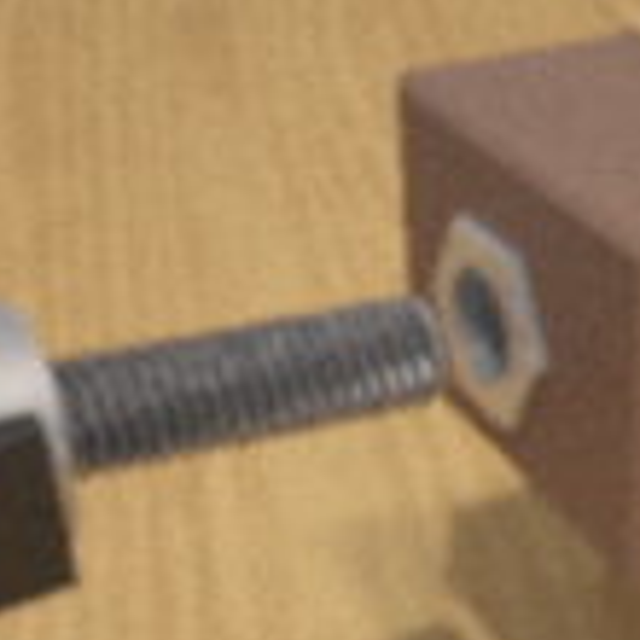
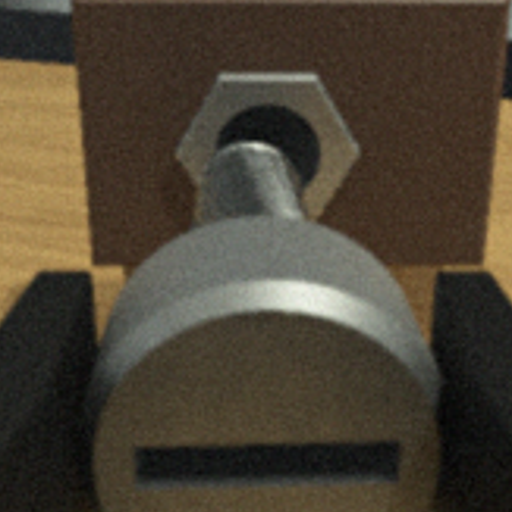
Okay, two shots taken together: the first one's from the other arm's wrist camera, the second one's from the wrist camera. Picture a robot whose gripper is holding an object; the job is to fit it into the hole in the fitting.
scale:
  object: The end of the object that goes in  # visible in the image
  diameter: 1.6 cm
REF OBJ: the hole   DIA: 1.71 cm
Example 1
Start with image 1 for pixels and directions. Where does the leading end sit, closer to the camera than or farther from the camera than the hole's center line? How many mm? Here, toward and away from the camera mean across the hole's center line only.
Farther, 4 mm
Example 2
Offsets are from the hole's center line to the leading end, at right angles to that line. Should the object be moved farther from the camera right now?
No
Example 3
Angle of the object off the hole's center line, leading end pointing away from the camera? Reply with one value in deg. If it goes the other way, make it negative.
4
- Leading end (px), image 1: (419, 349)
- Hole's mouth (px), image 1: (479, 327)
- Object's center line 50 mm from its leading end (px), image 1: (55, 422)
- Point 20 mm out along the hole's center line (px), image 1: (344, 360)
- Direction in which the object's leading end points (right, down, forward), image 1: [0.83, -0.27, 0.49]
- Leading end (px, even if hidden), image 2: (248, 190)
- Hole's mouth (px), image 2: (267, 155)
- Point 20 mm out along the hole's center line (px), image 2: (268, 205)
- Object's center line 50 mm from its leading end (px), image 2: (259, 351)
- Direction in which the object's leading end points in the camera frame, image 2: [-0.04, -0.30, 0.95]
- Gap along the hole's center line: 8 mm
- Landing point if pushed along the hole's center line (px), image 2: (249, 171)
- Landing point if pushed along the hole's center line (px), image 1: (470, 337)
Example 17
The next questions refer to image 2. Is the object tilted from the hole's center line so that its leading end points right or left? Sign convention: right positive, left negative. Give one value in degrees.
-2
